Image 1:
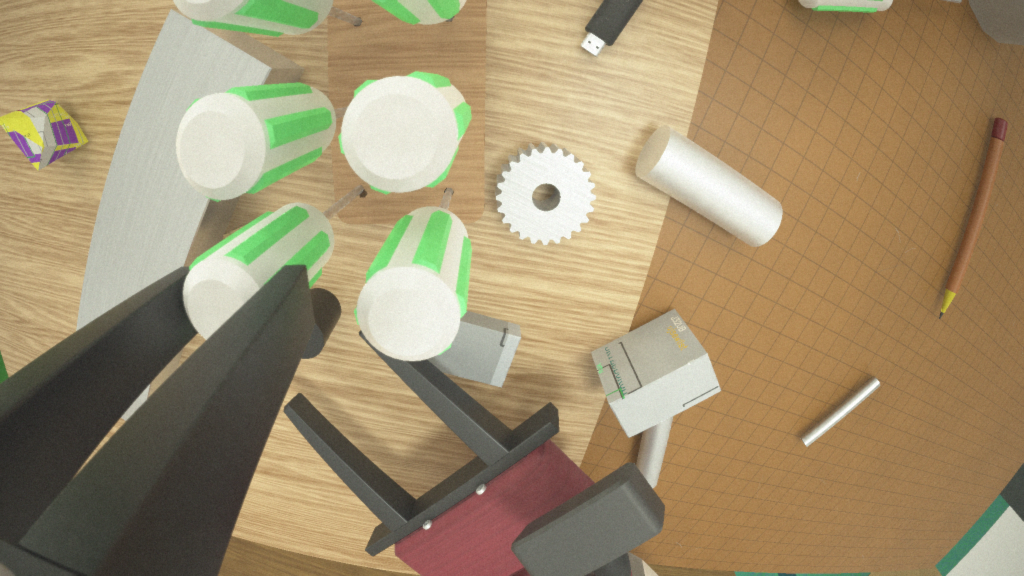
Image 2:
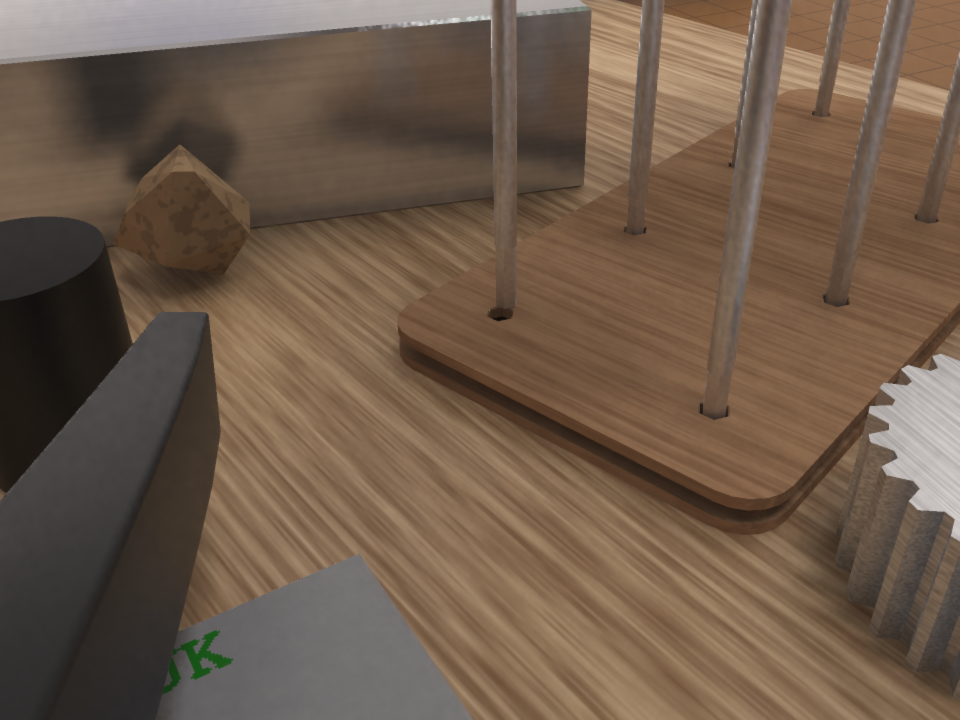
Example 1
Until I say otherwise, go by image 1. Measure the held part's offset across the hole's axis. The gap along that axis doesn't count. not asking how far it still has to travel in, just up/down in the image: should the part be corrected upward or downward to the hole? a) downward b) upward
a
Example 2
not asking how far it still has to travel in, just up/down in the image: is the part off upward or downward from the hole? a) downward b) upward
b
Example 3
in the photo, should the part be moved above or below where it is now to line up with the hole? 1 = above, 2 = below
2
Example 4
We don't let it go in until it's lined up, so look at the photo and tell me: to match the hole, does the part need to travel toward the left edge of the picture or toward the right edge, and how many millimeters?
Toward the right edge, 0.7 mm
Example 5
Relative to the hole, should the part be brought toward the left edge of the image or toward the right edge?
It should be brought toward the right edge.
